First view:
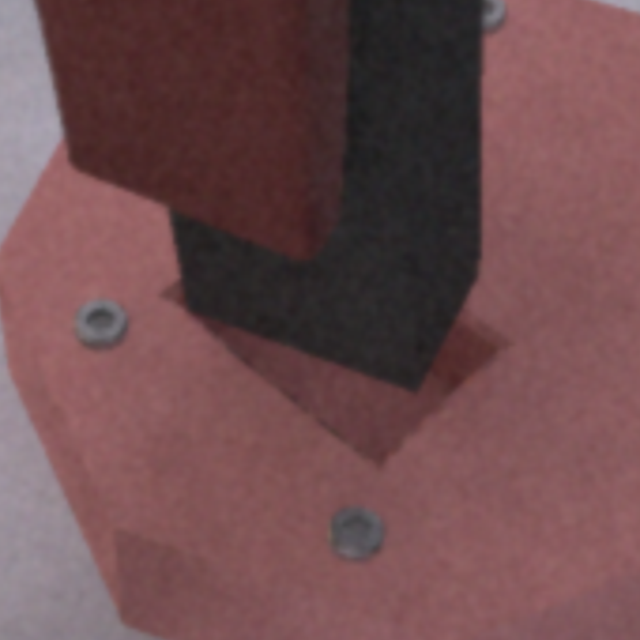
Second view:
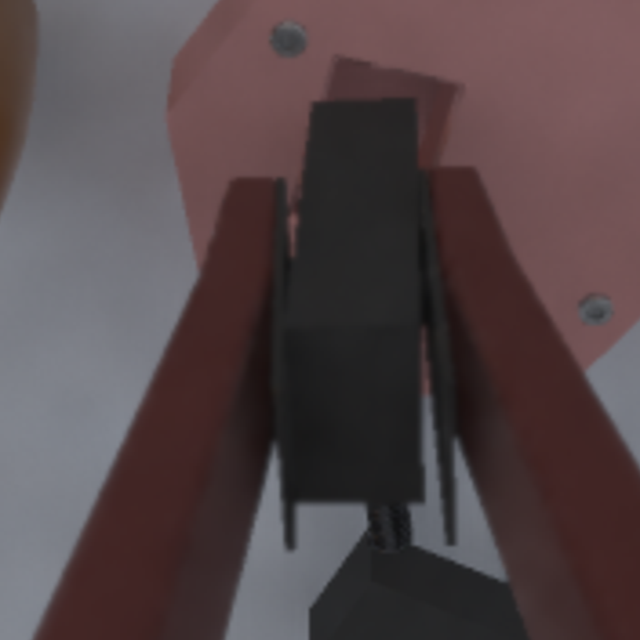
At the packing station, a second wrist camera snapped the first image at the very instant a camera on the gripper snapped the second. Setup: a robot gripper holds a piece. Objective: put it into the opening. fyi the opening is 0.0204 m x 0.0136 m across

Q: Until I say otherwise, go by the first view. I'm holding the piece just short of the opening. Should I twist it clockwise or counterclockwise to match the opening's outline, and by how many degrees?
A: Clockwise, 17 degrees.
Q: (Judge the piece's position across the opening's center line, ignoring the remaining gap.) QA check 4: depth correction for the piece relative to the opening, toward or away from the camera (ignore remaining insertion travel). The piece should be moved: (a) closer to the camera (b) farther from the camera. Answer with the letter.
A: b
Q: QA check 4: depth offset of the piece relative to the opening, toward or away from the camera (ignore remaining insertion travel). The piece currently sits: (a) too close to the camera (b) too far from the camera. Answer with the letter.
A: a
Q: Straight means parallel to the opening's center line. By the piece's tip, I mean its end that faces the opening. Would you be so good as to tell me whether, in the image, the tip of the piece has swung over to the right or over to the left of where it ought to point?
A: It has swung 5° over to the right.
